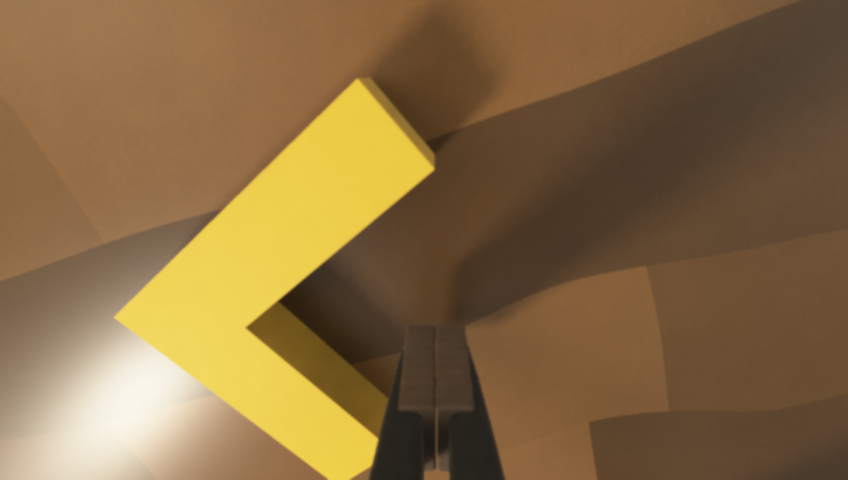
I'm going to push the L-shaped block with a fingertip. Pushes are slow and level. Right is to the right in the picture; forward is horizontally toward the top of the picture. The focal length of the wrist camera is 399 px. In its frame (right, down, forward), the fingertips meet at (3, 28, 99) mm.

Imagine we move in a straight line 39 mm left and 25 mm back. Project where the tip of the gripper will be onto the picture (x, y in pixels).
(293, 426)

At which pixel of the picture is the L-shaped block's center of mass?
(287, 305)

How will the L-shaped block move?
It slides, and turns clockwise by about 30° (seen from above).

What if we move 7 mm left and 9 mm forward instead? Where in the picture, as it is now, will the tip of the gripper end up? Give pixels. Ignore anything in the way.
(407, 322)

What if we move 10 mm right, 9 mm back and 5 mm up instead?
(476, 395)
